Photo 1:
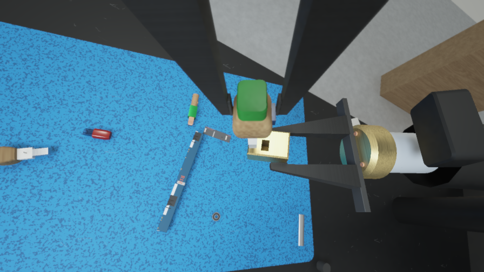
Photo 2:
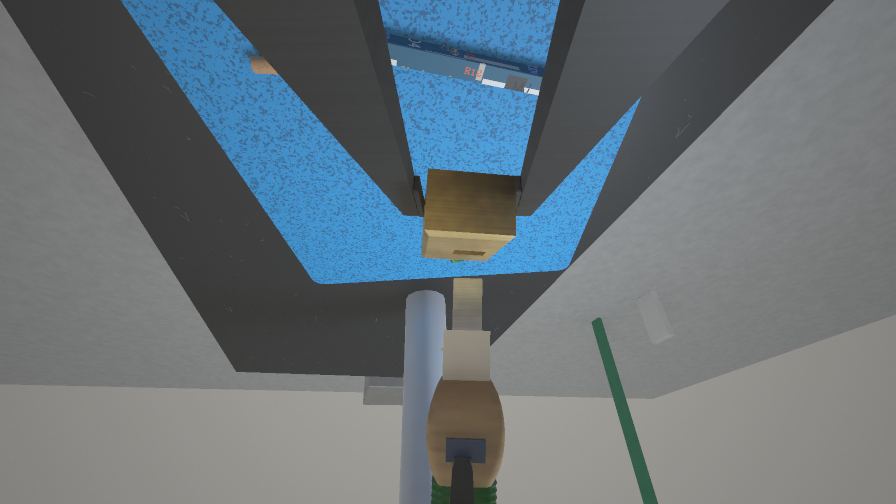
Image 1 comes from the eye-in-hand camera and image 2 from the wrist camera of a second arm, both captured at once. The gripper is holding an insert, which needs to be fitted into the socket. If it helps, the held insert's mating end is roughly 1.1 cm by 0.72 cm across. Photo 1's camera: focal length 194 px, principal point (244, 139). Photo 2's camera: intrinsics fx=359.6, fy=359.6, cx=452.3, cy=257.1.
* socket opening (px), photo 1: (265, 145)
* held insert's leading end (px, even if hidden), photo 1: (252, 142)
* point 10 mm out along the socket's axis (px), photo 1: (265, 141)
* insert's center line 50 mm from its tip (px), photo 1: (252, 119)
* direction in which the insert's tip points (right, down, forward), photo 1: [0.05, 0.35, 0.94]
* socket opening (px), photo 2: (468, 252)
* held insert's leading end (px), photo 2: (467, 279)
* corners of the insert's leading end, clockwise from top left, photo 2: (454, 277), (481, 278), (480, 280), (454, 280)
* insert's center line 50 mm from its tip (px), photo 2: (465, 415)
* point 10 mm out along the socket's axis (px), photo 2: (467, 280)
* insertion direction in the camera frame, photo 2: [0.04, -0.98, 0.18]
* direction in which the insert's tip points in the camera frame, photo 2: [0.03, -0.98, 0.20]
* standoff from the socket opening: 8.2 mm
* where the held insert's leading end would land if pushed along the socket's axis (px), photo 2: (468, 258)
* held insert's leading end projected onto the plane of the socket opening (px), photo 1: (253, 145)

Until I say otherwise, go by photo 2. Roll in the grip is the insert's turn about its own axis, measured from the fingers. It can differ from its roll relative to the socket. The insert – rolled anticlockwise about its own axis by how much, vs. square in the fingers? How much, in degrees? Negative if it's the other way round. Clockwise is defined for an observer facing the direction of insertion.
0.0

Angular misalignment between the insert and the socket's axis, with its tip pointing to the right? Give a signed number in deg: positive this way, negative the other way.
-0.9

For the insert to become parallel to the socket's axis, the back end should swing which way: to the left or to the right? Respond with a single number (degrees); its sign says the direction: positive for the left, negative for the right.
0.9

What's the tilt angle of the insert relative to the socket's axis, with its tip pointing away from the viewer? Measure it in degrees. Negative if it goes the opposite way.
1.0

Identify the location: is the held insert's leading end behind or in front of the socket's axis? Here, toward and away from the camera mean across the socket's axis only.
behind

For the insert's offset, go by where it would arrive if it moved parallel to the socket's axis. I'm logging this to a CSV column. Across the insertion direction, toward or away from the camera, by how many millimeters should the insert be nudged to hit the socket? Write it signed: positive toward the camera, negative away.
11.9

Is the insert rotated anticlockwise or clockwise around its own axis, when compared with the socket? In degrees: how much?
anticlockwise, 7.0°

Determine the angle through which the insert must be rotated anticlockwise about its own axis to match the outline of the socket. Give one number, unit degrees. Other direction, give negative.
-7.0

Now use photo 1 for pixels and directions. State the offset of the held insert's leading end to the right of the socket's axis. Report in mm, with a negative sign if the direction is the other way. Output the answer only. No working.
-11.9

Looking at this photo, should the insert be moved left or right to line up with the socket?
It should be moved right.

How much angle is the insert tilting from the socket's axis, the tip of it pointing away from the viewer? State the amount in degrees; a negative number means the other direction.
0.8
